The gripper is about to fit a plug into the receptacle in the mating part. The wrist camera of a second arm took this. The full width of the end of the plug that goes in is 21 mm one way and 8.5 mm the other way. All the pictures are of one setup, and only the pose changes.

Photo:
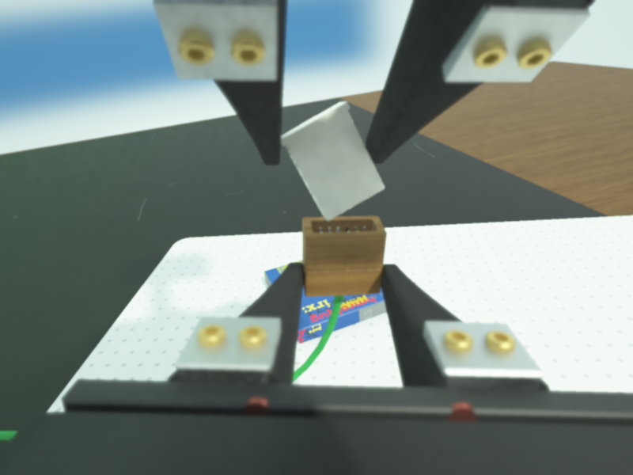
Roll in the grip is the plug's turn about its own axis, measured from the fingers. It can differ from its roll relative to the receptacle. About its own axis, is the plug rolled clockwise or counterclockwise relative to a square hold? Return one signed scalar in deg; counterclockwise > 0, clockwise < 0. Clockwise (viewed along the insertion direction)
3
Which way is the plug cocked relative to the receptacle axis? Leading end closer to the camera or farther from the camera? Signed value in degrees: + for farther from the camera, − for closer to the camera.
-3
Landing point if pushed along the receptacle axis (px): (351, 225)
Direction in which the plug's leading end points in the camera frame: [0.47, 0.82, 0.34]

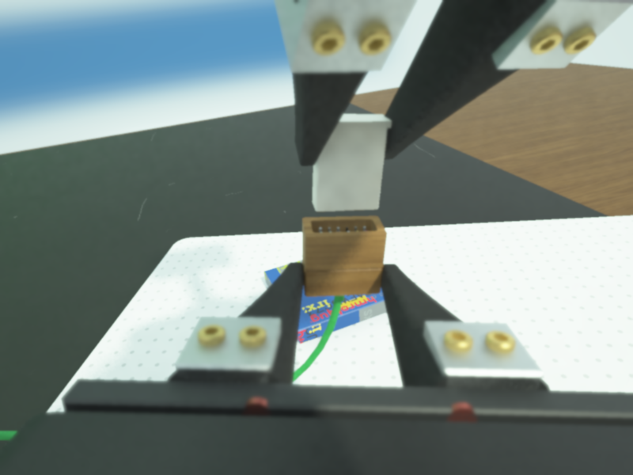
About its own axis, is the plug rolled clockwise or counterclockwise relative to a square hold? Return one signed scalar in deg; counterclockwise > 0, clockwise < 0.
-9
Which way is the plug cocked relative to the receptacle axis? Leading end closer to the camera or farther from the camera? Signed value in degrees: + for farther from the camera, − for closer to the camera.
0
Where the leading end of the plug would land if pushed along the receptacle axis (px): (344, 220)
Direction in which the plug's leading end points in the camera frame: [-0.03, 0.88, 0.48]

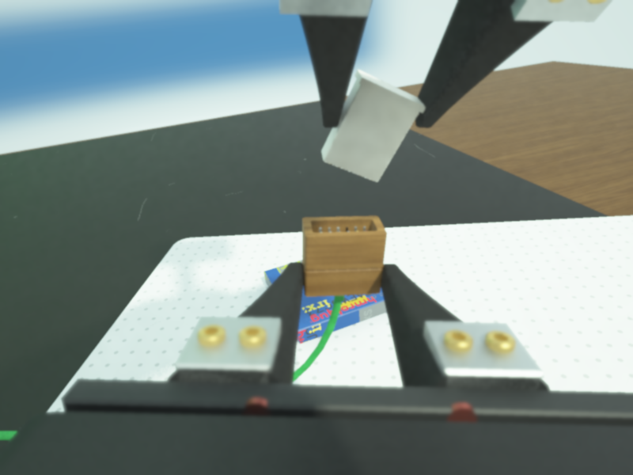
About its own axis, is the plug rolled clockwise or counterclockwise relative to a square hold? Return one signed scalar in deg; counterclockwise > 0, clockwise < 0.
-2
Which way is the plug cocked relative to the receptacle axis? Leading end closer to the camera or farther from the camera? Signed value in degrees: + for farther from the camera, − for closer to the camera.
4
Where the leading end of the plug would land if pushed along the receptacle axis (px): (346, 207)
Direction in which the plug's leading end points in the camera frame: [-0.41, 0.75, 0.51]

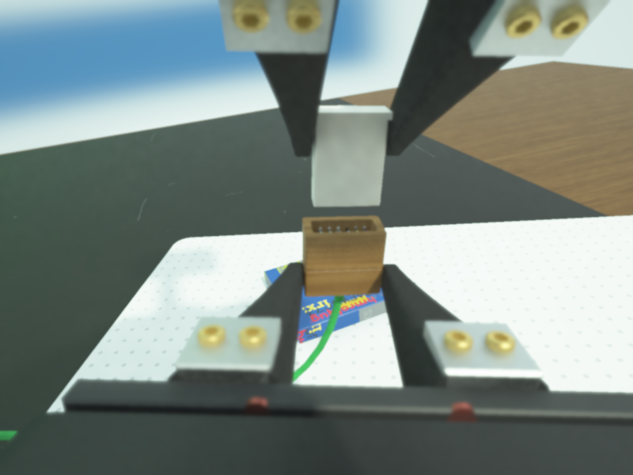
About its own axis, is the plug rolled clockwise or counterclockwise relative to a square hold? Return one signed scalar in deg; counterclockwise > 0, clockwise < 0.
0
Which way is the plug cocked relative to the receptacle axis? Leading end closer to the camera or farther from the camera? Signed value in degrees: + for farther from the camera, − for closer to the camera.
0
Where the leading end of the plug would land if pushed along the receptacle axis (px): (343, 225)
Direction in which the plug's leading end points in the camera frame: [-0.02, 0.88, 0.47]

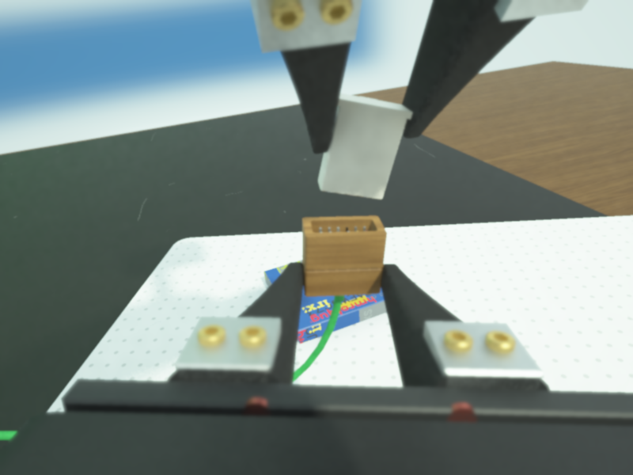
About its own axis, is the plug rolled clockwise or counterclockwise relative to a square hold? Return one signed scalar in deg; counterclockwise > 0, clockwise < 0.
-6
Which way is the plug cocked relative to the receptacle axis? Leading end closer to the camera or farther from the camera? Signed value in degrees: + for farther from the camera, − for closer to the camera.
0
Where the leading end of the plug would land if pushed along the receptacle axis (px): (347, 218)
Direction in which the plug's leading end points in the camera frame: [-0.20, 0.85, 0.48]
